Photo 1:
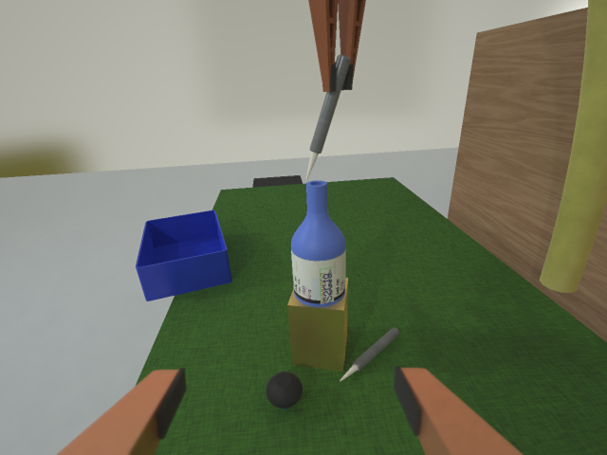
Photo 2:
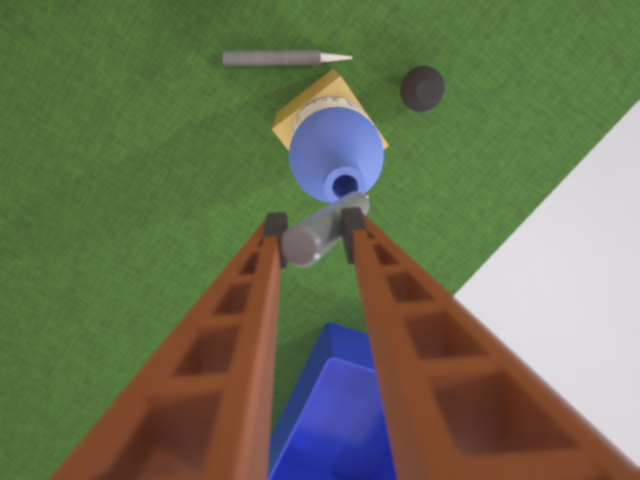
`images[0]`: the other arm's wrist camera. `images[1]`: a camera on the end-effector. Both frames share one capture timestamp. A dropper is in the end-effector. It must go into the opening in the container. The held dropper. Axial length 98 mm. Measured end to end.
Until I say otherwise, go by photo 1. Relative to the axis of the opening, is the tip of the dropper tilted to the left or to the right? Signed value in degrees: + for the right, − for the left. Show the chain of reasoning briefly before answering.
Tip at x=306, y=179
50 mm back along its center line: x=324, y=120
If it were straight, that would be at x=304, y=118
The difference has a component of 20.4 px to the right
At about 1.25 px/mm, that's 20.4 / 1.25 = 16.3 mm
Its rear end leans asin(16.3 / 50) = 19° that way, so its tip points to the left
Final answer: -19
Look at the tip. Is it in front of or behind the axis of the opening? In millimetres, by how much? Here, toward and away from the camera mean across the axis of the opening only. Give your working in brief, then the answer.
Photo 1: tip at x=306, y=179, opening at x=316, y=183
Photo 2: tip at x=366, y=197, opening at x=345, y=187
Let g be the gap along the axis, d the offset away from photo 1's camera, and s the offset to the right in photo 1
s ≈ -8.5 mm
In photo 1 it looks 4.0 mm out along the axis: 0.96 g + 0.29 d = 4.0
In photo 2 it looks 7.8 mm across the axis (right is positive): -0.86 d - 0.51 s = 7.8
Solving: g = 5.4 mm, d = -4.0 mm
Final answer: 4.0 mm in front
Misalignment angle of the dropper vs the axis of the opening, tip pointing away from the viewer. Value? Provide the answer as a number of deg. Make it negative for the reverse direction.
-4
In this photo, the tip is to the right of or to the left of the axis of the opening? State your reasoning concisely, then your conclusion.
Tip at x=306, y=179, opening at x=316, y=183
Gap along the axis ≈ 5.4 mm
Pushed straight in, it lands at x=307, y=185
Its miss has a component of 9.7 px to the left
Scale that way ≈ 1.14 px/mm
Offset = 9.7 / 1.14 = 8.5 mm
Final answer: Left
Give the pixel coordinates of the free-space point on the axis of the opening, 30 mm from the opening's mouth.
x=315, y=149
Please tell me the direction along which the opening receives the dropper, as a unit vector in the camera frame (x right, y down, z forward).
[0.05, 0.91, 0.42]
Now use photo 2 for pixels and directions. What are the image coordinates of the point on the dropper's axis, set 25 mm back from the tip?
x=355, y=205
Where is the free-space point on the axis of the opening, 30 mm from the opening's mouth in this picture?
x=351, y=209
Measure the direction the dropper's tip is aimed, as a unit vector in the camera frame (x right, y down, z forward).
[0.26, -0.21, 0.94]
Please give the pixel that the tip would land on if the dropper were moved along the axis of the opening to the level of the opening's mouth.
x=365, y=193
